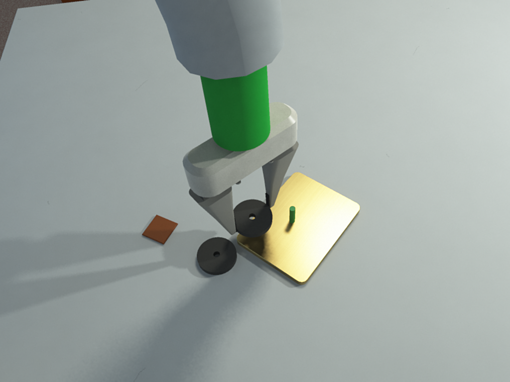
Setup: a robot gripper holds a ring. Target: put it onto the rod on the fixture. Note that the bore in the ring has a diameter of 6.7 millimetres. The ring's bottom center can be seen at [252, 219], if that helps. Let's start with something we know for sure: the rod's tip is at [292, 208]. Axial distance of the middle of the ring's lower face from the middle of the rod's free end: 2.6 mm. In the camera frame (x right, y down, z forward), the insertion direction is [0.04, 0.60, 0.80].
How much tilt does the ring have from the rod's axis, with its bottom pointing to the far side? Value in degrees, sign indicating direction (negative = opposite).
2
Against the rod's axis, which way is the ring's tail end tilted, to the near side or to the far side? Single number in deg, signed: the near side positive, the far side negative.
2
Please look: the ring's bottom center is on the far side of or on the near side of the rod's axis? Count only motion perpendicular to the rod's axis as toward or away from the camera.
near side
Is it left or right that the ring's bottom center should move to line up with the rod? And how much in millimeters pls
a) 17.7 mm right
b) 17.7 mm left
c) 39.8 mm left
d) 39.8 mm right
d
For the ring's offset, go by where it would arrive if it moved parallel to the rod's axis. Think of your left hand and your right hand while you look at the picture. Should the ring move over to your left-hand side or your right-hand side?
It should move over to the right-hand side.
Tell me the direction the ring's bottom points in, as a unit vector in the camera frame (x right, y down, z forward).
[0.02, 0.57, 0.82]
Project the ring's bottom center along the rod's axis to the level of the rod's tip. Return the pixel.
[252, 221]
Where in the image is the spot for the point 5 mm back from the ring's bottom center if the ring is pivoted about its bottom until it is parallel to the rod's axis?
[251, 216]
